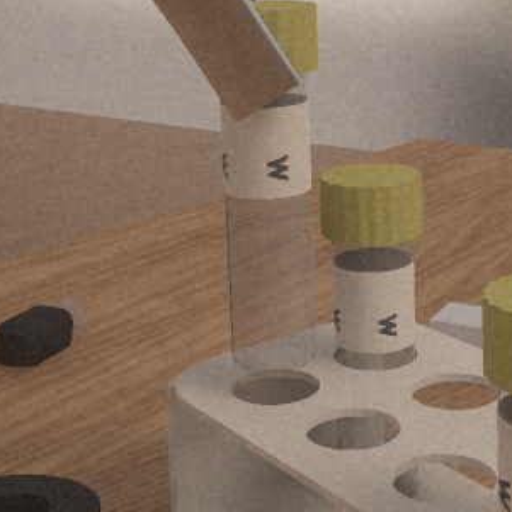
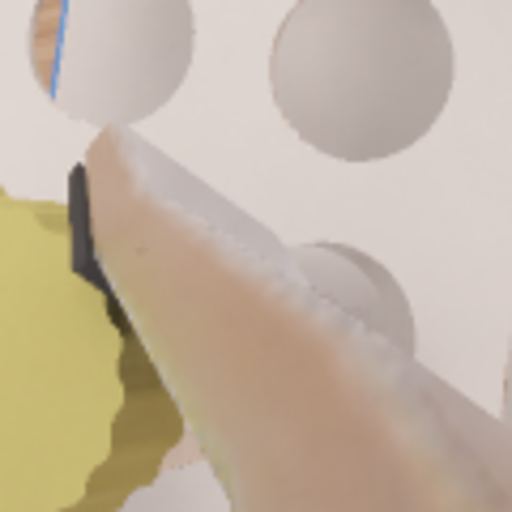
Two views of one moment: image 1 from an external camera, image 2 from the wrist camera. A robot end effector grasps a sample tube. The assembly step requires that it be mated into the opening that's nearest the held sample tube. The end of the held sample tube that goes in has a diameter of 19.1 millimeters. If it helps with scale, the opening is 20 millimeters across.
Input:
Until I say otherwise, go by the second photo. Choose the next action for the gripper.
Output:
It's lined up and straight, so push it straight in.
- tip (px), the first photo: [274, 357]
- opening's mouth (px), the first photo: [275, 386]
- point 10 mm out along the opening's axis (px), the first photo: [274, 344]
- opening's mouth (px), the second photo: [321, 336]
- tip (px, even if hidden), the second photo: [302, 338]
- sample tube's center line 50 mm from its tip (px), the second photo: [122, 356]
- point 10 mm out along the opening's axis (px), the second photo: [294, 339]
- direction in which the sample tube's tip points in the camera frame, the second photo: [0.40, 0.06, 0.91]
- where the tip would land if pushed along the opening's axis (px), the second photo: [320, 336]
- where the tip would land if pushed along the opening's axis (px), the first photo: [276, 386]
